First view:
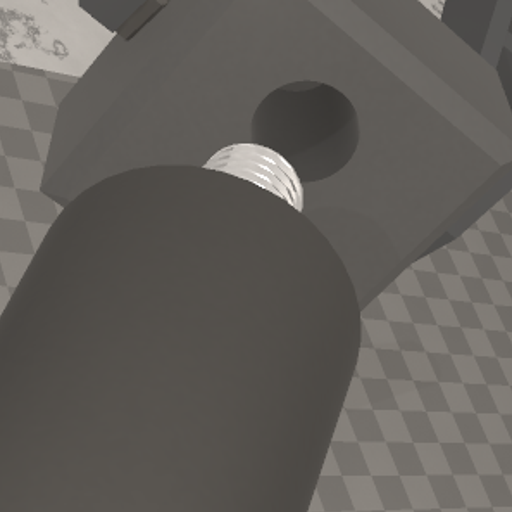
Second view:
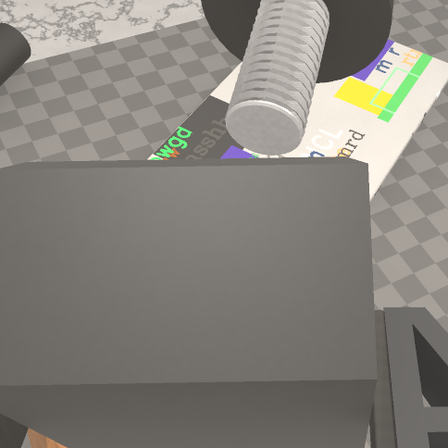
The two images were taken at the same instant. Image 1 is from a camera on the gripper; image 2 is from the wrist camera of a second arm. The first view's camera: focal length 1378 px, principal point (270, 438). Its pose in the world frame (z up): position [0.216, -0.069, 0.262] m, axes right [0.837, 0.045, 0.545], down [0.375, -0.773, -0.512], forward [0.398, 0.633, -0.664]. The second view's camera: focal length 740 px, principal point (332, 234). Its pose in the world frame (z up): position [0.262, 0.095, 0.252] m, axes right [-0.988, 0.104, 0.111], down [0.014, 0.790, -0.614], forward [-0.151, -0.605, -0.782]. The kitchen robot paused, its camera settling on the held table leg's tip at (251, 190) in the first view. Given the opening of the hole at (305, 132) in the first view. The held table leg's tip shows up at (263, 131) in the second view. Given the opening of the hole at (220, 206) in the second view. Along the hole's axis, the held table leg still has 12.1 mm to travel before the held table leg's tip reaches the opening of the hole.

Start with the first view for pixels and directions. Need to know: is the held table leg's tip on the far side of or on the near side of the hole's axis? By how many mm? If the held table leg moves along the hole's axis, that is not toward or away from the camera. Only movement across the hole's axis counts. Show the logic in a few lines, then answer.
The first view: tip at (251, 190), hole at (305, 132)
The second view: tip at (263, 131), hole at (220, 206)
Let g be the gap along the axis, d the offset away from the first view's camera, and s the offset to the right in the first view
s ≈ -5.4 mm
In the first view it looks 4.6 mm out along the axis: 0.44 g + 0.9 d + 0.04 s = 4.6
In the second view it looks 9.5 mm out along the axis: 0.89 g - 0.38 d + 0.26 s = 9.5
Solving: g = 12.0 mm, d = -0.5 mm
=> 0.5 mm to the near side
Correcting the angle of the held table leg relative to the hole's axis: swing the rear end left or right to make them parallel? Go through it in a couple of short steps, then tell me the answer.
Tip at (251, 190)
30 mm back along its center line: (169, 376)
If it were straight, that would be at (255, 382)
The difference has a component of 85.7 px left
At about 13.31 px/mm, that's 85.7 / 13.31 = 6.4 mm
Its rear end leans asin(6.4 / 30) = 12° that way, so its tip points right
=> Right
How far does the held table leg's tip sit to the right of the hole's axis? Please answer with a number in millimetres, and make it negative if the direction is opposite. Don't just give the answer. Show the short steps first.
Tip at (251, 190), hole at (305, 132)
Gap along the axis ≈ 12.1 mm
Pushed straight in, it lands at (250, 131)
Its miss has a component of 54.7 px left
Scale that way ≈ 10.11 px/mm
Offset = 54.7 / 10.11 = 5.4 mm
=> -5.4
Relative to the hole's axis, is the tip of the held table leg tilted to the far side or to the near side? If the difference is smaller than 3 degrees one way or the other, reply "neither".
neither
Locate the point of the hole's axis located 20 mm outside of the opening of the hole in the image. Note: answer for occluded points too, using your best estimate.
(314, 234)
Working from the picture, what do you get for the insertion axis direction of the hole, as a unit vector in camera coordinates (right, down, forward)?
[-0.02, -0.62, 0.79]
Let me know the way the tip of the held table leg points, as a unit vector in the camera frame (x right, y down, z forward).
[0.19, -0.60, 0.77]
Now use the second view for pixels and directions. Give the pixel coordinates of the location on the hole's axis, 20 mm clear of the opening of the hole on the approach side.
(228, 61)
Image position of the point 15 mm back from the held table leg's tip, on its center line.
(286, 46)
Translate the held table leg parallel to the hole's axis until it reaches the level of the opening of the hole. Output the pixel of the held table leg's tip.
(261, 219)
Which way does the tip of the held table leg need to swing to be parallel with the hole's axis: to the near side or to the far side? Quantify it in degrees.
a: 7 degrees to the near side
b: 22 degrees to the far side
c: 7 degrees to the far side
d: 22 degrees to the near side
c
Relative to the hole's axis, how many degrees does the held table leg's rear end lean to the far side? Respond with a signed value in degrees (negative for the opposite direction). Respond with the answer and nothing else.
+7
